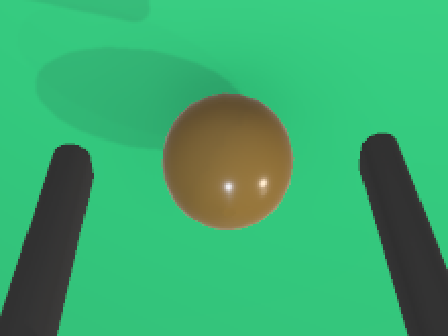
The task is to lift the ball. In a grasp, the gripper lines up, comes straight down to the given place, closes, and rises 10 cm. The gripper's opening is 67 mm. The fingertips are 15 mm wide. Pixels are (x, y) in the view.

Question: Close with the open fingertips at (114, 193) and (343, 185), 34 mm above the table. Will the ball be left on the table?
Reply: Yes.
